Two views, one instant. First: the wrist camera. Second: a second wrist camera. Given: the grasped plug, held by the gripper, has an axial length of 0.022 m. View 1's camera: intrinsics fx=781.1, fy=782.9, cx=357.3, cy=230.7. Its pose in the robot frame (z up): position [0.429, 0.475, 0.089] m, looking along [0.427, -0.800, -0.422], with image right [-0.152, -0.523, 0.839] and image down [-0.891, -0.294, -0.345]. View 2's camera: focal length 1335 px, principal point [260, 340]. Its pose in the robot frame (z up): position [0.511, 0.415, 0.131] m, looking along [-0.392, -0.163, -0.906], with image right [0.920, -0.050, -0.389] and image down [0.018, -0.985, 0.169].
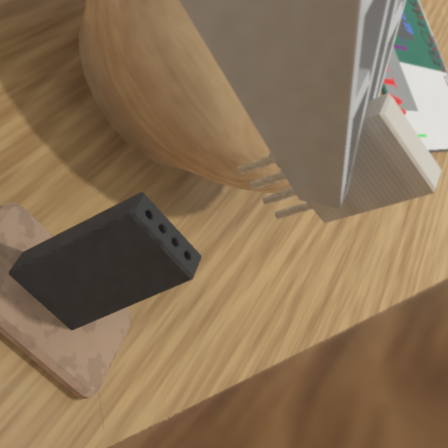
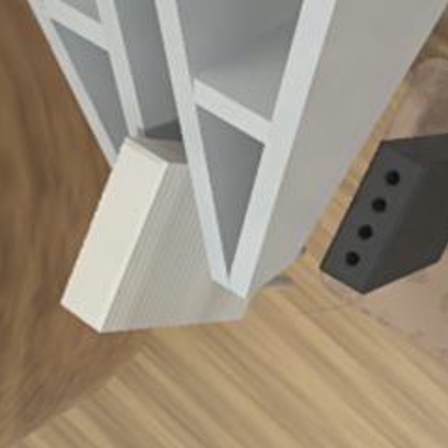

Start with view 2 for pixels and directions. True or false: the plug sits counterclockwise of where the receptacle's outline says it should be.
True.
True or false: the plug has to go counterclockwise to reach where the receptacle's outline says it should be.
False.
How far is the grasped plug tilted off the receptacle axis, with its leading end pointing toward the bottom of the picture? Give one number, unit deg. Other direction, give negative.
8
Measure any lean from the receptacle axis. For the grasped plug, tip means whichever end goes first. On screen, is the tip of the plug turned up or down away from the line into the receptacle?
down
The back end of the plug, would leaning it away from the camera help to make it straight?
No
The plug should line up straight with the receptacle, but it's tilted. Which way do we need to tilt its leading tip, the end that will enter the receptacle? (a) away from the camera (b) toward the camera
a
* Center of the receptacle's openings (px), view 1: [169, 235]
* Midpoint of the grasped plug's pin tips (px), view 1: [259, 193]
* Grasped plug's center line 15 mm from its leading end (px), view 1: [358, 161]
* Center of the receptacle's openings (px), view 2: [371, 218]
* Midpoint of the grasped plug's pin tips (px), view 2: [307, 235]
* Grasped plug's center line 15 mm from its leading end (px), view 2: [183, 235]
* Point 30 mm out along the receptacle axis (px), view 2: [220, 260]
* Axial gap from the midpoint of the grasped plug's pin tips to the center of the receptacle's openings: 14.7 mm
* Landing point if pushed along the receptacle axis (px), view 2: [371, 218]
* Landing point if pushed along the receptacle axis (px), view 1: [169, 235]
